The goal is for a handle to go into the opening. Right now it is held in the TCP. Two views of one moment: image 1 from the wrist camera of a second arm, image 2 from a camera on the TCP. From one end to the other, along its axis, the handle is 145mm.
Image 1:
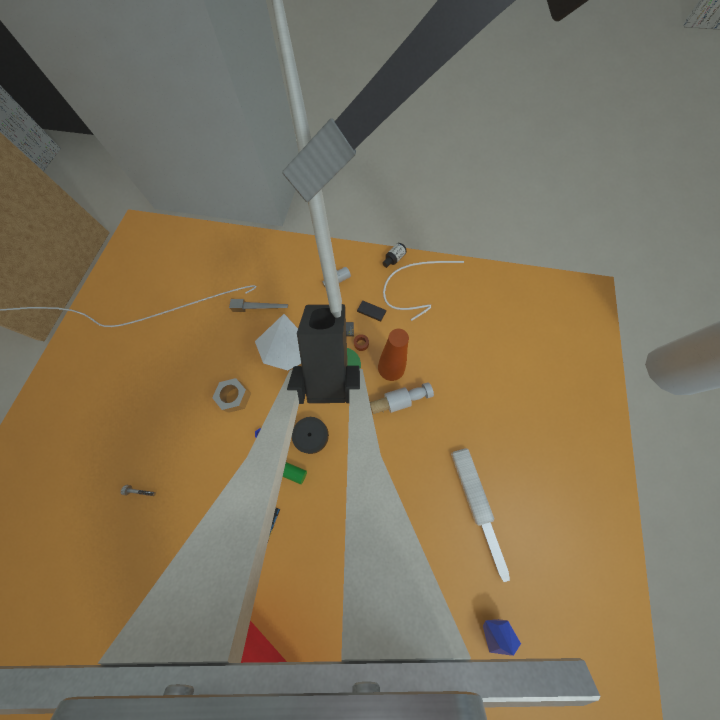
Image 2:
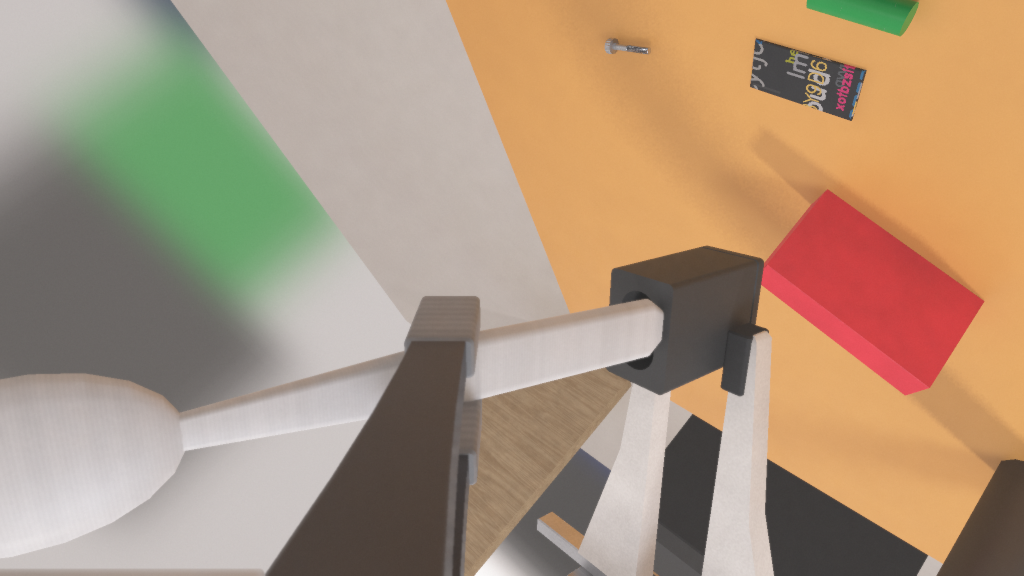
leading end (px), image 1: (337, 313)
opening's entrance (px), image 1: (322, 318)
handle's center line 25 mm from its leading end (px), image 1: (327, 259)
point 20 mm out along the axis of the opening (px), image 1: (318, 275)
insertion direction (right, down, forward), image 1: [0.01, 0.81, 0.58]
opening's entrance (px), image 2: (636, 330)
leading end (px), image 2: (658, 325)
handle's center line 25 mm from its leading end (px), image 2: (575, 343)
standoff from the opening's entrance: 0.4 mm
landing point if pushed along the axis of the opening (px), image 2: (659, 324)
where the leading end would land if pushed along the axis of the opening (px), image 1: (337, 314)

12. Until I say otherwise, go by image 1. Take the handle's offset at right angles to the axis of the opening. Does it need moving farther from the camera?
No.

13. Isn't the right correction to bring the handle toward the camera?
Yes

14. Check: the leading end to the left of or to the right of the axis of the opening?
right

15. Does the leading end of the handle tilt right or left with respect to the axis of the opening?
right
